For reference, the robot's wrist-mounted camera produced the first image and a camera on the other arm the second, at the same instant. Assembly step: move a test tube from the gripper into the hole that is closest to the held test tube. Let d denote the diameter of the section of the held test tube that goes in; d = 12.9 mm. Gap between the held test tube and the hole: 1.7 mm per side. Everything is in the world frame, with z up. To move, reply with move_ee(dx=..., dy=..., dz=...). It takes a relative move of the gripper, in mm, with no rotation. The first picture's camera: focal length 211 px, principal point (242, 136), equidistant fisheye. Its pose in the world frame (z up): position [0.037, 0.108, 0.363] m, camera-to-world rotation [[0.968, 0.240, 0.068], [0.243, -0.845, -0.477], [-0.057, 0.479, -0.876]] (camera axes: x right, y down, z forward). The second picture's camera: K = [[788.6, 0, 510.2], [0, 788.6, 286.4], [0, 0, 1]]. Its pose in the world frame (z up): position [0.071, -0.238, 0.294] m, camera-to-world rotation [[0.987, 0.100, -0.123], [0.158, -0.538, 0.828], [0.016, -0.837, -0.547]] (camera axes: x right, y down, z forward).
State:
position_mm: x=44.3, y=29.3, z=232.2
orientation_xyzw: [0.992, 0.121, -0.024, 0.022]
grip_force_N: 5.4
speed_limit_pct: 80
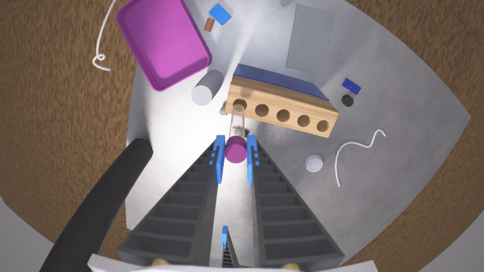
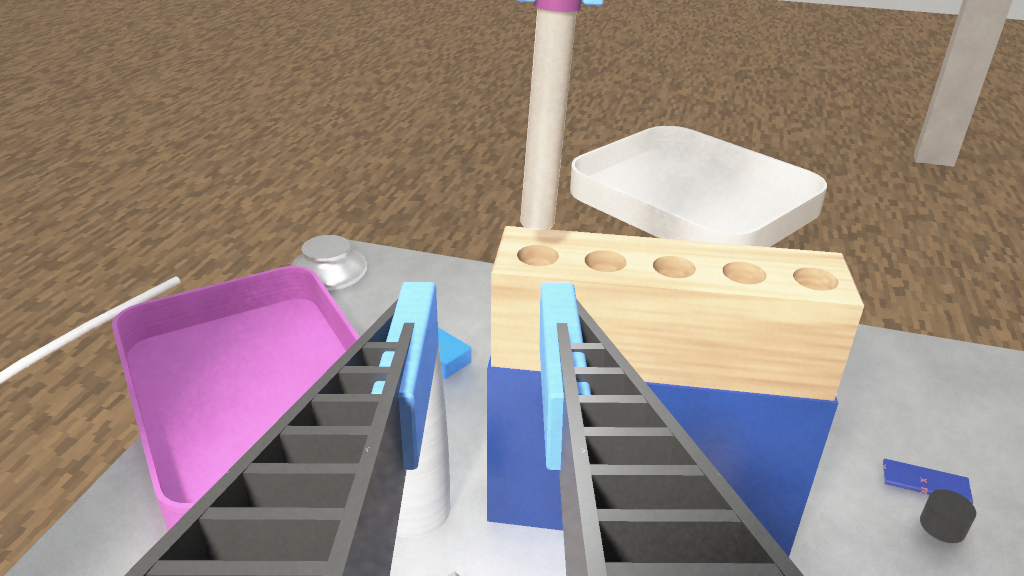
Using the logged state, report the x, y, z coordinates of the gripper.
x=44.3, y=29.3, z=232.2
